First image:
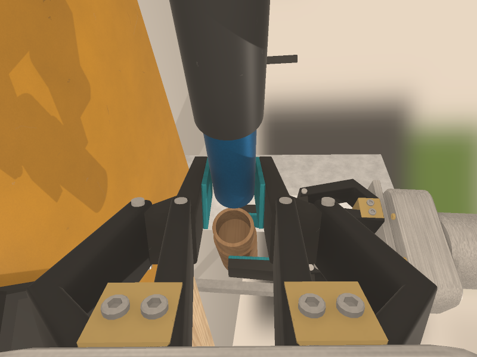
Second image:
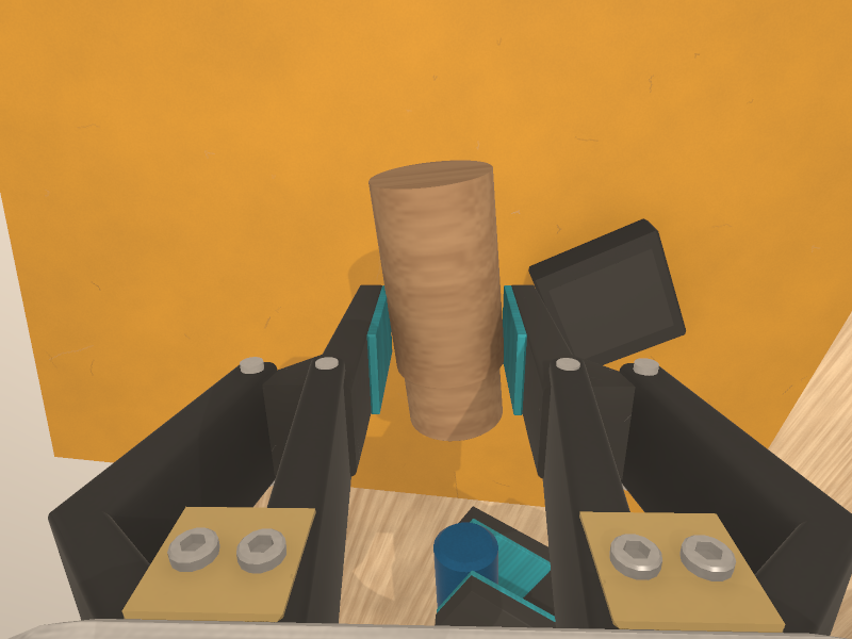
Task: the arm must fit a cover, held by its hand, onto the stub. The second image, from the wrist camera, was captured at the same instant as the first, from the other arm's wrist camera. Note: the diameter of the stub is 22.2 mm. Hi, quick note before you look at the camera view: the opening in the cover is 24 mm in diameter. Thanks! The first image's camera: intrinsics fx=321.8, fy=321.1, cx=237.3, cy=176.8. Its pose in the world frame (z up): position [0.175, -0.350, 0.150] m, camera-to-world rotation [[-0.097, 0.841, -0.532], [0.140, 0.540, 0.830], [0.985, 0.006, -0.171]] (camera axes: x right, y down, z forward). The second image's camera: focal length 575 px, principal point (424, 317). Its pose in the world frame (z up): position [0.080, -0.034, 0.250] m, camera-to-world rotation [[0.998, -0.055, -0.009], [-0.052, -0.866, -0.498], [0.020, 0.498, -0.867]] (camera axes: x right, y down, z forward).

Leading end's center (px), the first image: (233, 226)
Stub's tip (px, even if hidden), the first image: (234, 192)
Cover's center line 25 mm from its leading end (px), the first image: (235, 238)
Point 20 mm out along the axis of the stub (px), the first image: (235, 208)
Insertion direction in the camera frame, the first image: [-0.03, -0.54, -0.84]
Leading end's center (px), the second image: (456, 412)
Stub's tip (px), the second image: (465, 541)
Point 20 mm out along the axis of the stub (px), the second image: (463, 495)
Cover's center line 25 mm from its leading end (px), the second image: (448, 342)
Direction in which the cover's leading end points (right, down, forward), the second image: [0.11, 0.90, 0.42]
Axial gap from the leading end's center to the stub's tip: 50 mm
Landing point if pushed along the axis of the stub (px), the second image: (460, 535)
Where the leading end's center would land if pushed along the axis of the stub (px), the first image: (229, 189)
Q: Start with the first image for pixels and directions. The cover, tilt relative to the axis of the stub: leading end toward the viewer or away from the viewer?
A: Toward
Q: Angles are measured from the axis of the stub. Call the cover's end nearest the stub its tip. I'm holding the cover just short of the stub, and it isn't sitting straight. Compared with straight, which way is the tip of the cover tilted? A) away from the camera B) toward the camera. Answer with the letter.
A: B
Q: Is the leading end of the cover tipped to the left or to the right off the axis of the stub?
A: Left
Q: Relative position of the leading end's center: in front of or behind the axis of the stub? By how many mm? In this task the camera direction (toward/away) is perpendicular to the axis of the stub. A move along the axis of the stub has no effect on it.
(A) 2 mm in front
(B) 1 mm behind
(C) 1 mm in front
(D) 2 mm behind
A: D
